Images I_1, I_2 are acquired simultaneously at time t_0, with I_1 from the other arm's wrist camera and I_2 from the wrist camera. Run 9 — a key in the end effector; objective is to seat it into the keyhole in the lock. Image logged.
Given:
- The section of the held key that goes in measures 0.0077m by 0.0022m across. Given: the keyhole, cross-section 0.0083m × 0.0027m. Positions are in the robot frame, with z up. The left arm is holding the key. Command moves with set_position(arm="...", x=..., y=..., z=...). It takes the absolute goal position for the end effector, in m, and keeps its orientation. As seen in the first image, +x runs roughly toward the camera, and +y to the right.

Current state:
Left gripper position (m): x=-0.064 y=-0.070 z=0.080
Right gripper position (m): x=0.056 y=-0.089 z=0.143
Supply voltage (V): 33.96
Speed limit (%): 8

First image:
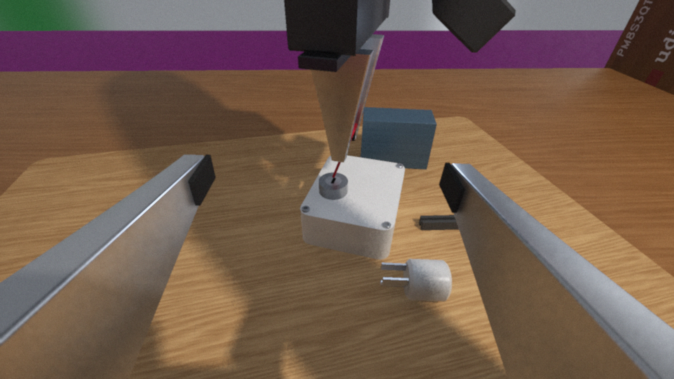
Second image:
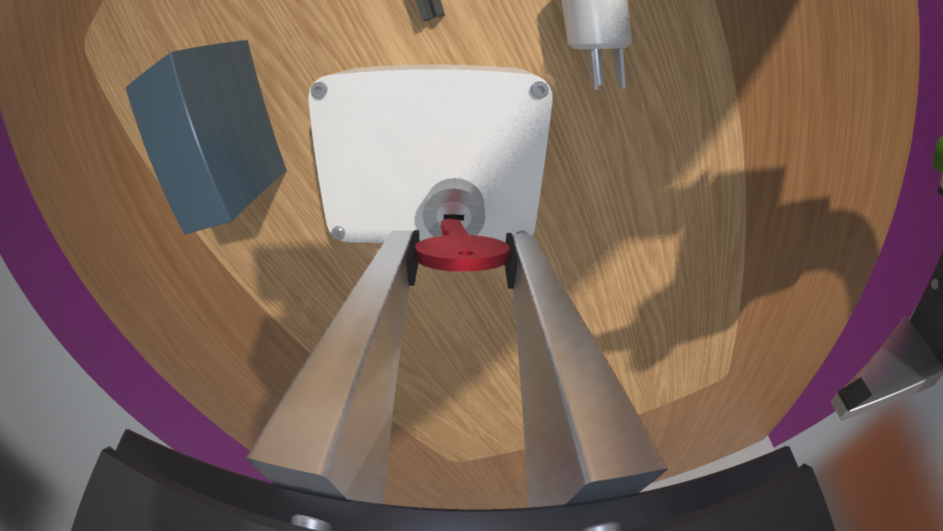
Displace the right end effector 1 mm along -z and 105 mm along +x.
set_position(arm="right", x=0.161, y=-0.089, z=0.142)
